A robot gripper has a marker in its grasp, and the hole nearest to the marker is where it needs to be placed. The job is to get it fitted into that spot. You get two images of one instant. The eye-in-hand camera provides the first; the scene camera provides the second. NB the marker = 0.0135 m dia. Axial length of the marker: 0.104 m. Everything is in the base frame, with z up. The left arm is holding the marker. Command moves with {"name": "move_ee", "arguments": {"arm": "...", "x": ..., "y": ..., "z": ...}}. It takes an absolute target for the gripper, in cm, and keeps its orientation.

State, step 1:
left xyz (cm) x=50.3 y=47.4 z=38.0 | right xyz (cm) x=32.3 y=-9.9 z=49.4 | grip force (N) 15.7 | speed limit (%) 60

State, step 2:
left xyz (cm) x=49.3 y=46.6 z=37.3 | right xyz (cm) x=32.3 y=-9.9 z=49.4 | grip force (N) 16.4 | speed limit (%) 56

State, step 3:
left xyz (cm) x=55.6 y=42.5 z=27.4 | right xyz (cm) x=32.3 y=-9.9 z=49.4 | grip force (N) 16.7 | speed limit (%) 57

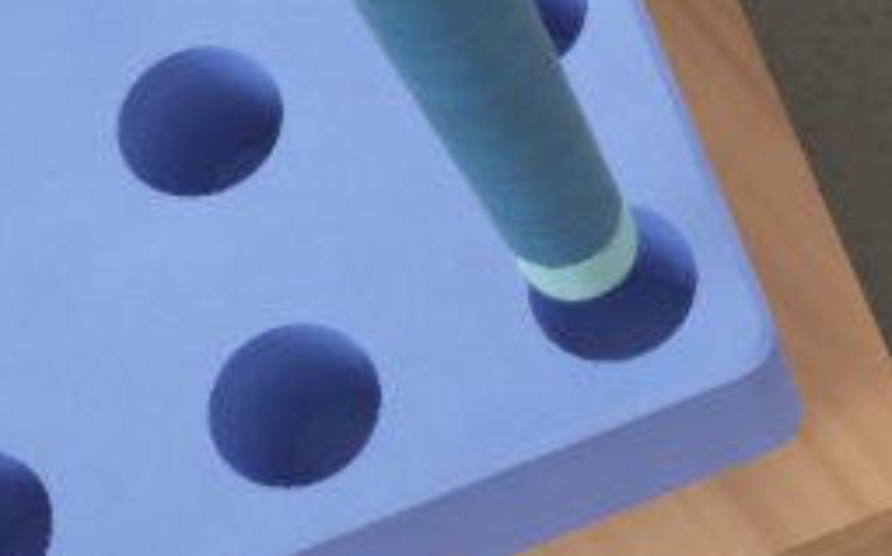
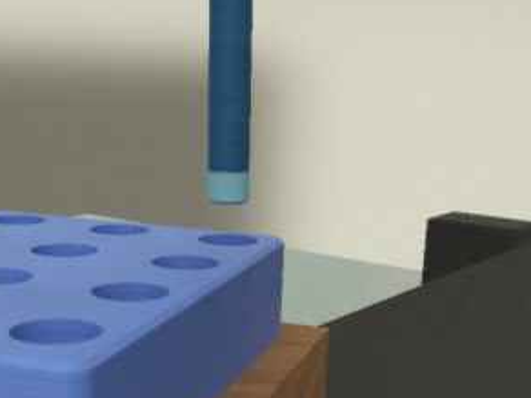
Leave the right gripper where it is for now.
{"name": "move_ee", "arguments": {"arm": "right", "x": 32.3, "y": -9.9, "z": 49.4}}
